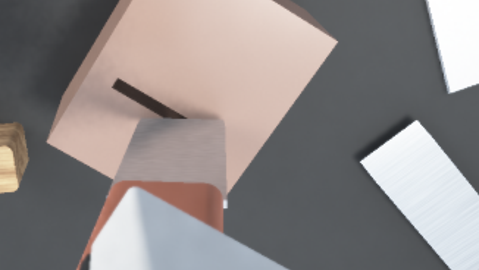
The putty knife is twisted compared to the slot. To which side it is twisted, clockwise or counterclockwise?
Counterclockwise
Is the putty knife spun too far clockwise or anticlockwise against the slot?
anticlockwise
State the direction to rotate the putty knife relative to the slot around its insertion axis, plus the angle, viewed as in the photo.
clockwise, 32°
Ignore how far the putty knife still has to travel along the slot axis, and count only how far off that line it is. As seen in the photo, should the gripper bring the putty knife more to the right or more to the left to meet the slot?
It should bring it more to the left.
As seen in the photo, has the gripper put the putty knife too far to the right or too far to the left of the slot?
It has put it too far to the right.
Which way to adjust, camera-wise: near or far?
Near.
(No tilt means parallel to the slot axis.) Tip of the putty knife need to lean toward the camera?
Yes
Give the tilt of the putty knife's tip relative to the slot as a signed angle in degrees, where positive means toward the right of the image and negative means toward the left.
+5°
